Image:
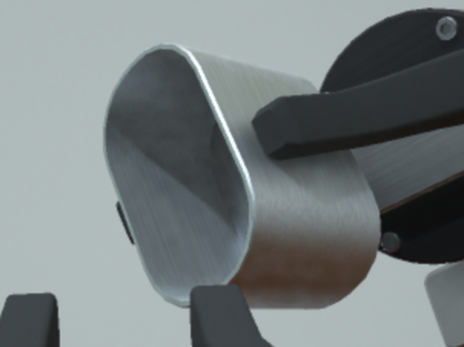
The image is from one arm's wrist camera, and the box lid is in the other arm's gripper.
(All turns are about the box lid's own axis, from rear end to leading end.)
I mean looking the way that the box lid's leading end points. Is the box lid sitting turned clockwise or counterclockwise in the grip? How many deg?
11 degrees clockwise
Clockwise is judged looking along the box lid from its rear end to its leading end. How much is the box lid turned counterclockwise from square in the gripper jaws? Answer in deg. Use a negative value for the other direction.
-11
